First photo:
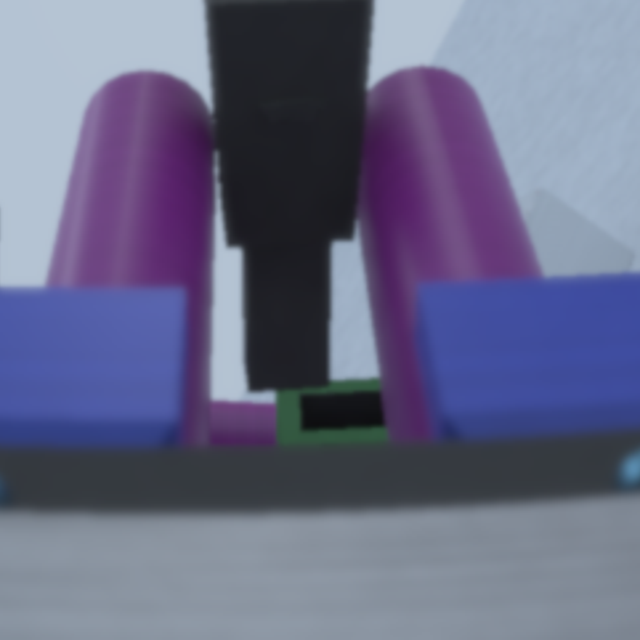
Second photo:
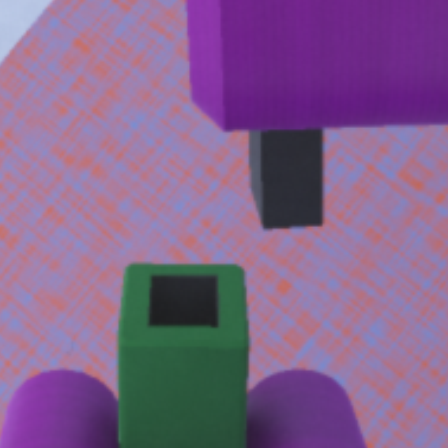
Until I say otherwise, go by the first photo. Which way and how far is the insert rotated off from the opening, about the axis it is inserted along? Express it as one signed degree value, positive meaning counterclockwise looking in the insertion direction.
+5°
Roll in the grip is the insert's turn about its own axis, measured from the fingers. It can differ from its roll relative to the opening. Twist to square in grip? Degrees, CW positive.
+5°
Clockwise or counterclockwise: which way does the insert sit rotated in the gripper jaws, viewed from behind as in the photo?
Counterclockwise
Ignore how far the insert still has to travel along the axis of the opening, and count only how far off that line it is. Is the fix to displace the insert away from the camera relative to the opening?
Yes
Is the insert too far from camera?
No
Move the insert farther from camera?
Yes
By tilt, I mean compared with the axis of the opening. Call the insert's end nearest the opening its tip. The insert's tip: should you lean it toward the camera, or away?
away
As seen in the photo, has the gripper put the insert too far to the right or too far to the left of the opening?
It has put it too far to the left.
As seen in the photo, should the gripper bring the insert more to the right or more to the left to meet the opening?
It should bring it more to the right.
